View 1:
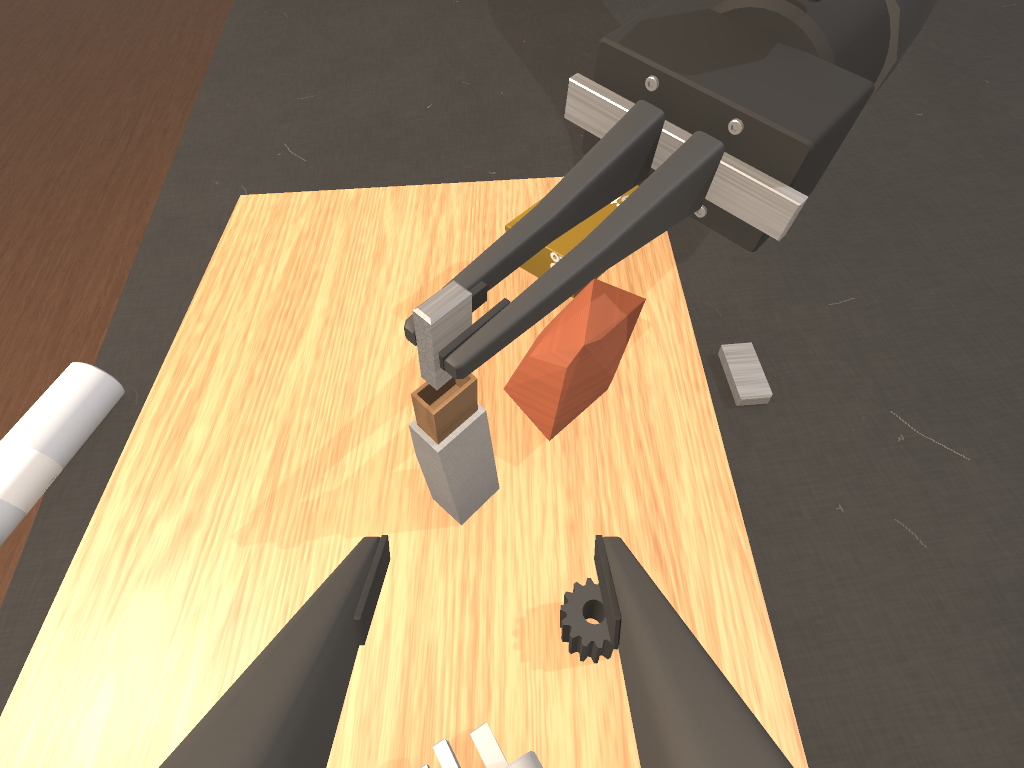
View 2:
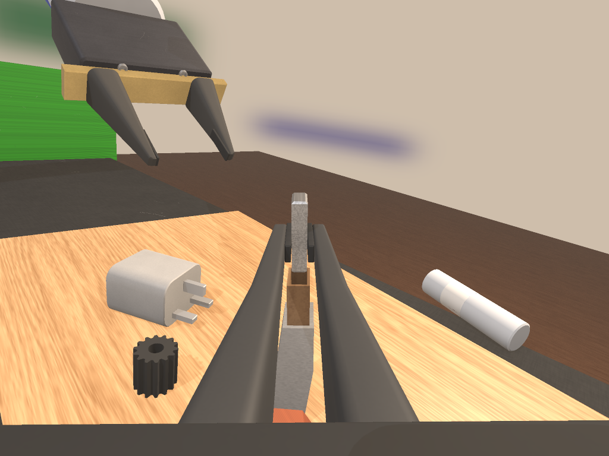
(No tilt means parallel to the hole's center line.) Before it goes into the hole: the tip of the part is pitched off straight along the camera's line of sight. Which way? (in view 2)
Away from the lens
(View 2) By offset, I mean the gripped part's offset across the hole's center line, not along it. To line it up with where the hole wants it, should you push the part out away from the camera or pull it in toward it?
Push out
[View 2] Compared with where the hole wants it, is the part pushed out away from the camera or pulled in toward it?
Pulled in
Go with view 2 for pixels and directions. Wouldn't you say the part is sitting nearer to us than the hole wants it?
Yes
